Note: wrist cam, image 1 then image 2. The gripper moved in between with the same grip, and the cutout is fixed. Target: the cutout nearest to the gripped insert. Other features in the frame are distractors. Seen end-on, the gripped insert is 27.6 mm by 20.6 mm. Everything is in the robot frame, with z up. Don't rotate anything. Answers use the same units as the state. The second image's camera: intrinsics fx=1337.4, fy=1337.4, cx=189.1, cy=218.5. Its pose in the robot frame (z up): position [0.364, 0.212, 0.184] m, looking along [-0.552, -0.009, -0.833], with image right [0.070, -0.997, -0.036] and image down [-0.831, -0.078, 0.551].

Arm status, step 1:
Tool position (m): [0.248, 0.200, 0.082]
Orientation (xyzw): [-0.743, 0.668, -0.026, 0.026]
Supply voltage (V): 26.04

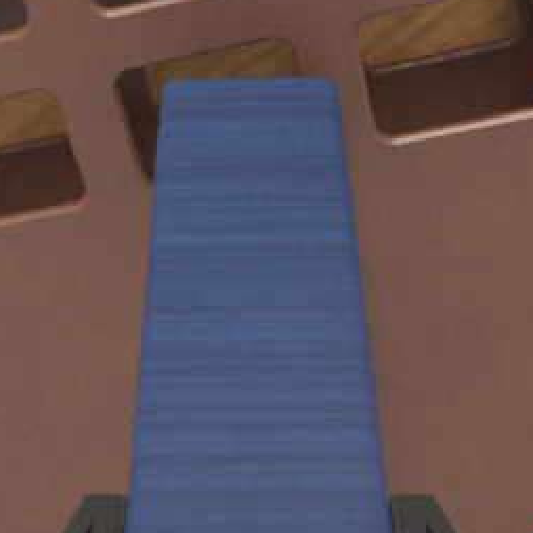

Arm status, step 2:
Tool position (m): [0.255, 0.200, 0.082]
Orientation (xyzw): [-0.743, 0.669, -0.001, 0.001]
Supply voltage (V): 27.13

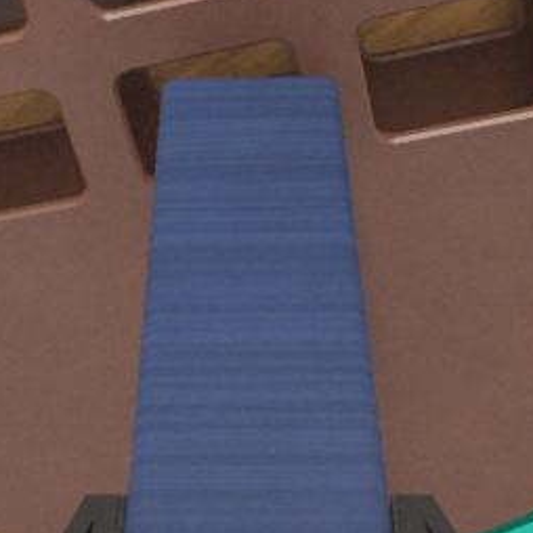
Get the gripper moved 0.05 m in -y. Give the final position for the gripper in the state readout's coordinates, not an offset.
[0.255, 0.150, 0.082]
